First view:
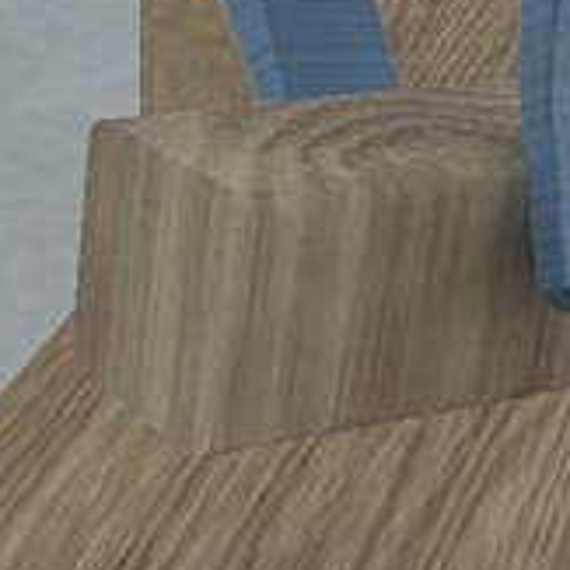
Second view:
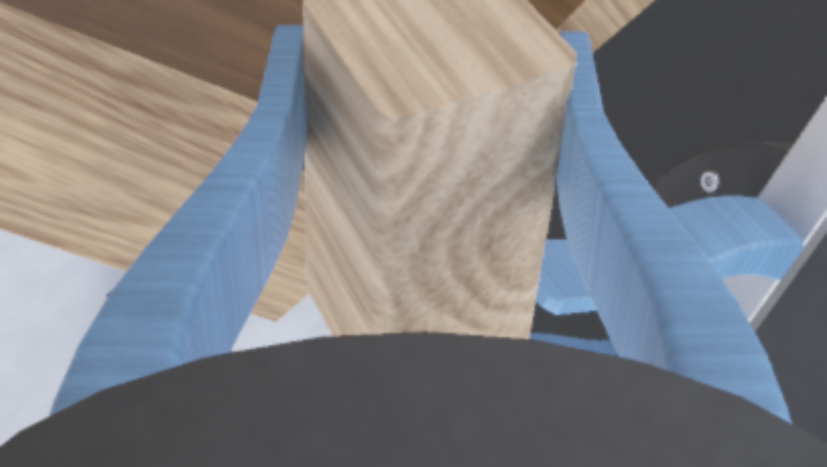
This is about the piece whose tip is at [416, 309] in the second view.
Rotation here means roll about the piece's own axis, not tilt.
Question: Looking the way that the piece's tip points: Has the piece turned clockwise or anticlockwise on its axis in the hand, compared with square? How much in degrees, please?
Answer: 28° anticlockwise
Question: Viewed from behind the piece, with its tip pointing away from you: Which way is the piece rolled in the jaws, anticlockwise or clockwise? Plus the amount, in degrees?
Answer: 28° anticlockwise
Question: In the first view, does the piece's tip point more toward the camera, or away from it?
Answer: Toward
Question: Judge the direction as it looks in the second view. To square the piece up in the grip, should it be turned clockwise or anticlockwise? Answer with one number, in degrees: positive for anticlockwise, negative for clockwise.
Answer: -28
